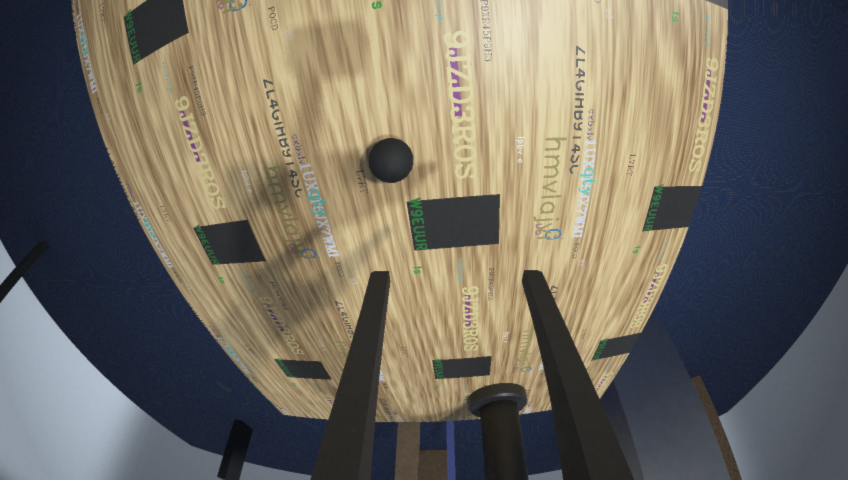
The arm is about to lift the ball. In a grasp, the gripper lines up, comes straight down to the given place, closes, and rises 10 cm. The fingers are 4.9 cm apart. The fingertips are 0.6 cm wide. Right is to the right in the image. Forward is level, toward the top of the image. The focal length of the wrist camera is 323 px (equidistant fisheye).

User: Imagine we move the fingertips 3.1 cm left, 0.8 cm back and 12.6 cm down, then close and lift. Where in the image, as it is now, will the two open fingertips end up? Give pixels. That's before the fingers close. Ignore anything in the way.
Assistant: [366, 163] and [435, 162]

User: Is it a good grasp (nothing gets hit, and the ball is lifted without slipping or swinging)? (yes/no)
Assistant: yes
